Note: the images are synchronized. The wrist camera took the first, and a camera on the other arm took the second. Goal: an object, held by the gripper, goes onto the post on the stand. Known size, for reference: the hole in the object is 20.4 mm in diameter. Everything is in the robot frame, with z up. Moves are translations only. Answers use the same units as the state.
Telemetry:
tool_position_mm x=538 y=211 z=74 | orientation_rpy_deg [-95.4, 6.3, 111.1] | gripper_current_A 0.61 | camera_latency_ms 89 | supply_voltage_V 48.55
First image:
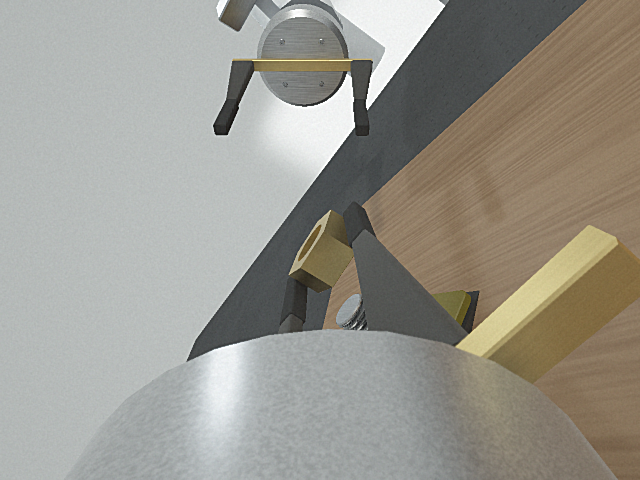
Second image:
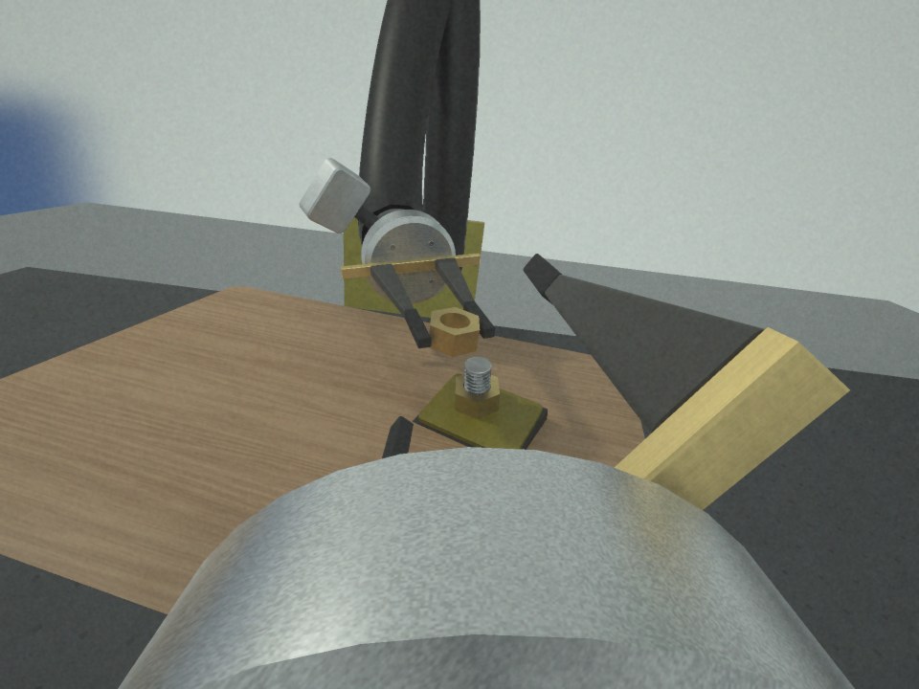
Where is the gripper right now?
x=538 y=211 z=74
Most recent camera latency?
89 ms
